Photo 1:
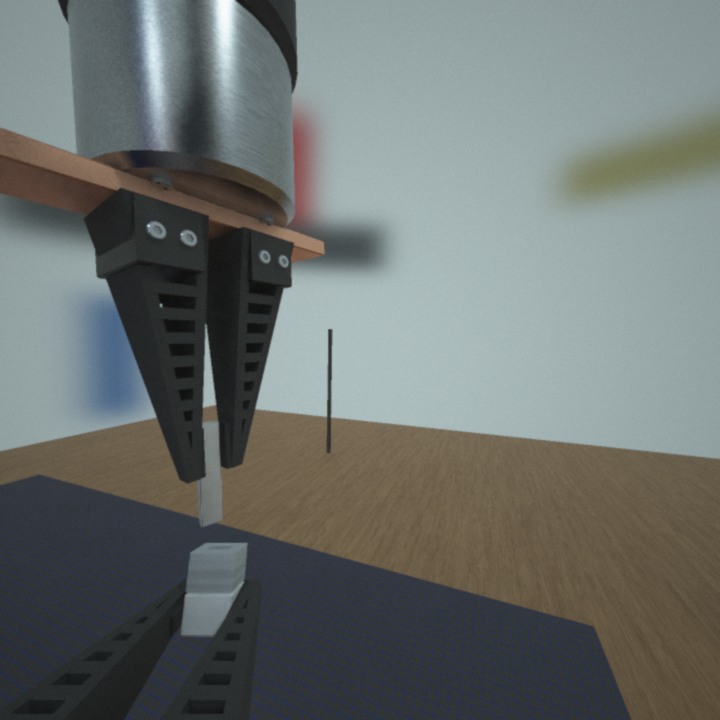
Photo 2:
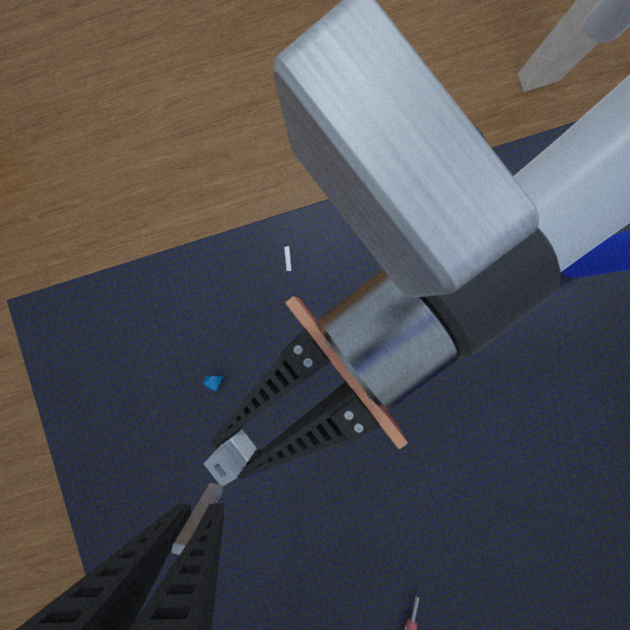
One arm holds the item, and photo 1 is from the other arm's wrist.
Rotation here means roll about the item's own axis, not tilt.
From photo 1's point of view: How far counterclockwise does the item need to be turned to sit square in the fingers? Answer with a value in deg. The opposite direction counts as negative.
14
